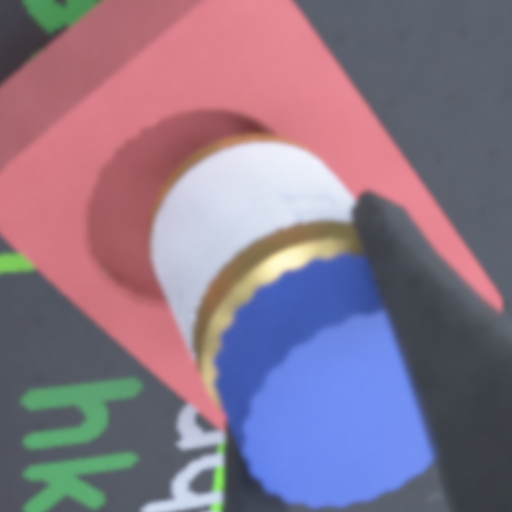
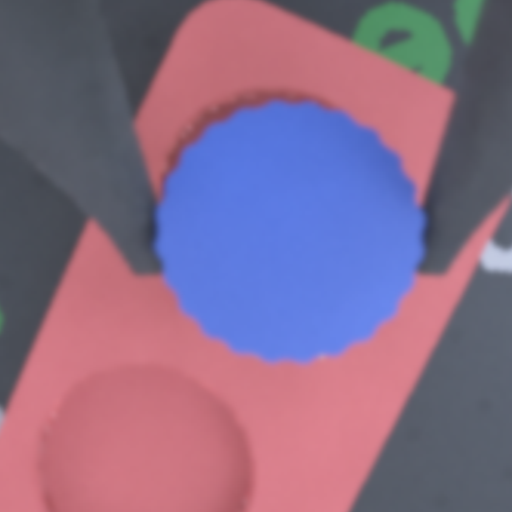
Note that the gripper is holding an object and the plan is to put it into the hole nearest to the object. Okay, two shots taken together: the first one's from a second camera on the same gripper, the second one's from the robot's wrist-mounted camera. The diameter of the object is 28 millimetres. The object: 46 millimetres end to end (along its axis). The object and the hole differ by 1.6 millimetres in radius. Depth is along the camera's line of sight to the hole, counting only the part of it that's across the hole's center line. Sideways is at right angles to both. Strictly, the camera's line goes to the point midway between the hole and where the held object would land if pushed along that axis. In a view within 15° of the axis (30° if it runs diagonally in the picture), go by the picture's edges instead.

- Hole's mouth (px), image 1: [194, 213]
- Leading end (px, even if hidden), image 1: [240, 219]
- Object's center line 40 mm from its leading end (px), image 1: [342, 382]
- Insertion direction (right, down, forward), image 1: [-0.35, -0.35, 0.87]
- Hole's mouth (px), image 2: [270, 203]
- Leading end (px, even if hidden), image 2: [289, 242]
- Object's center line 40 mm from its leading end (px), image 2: [290, 233]
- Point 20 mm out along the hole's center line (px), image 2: [268, 210]
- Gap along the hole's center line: 3.5 mm
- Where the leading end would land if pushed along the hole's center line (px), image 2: [289, 240]
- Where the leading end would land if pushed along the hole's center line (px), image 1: [232, 207]
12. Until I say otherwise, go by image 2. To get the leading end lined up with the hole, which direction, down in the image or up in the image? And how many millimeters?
Up, 5.2 mm
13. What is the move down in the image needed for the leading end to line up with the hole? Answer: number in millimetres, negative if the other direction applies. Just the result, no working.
-5.2
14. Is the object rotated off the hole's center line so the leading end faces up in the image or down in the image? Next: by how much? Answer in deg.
Down, 5 degrees
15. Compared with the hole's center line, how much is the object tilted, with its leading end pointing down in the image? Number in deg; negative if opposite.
5
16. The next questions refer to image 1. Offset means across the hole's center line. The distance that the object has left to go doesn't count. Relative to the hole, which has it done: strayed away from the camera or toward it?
away
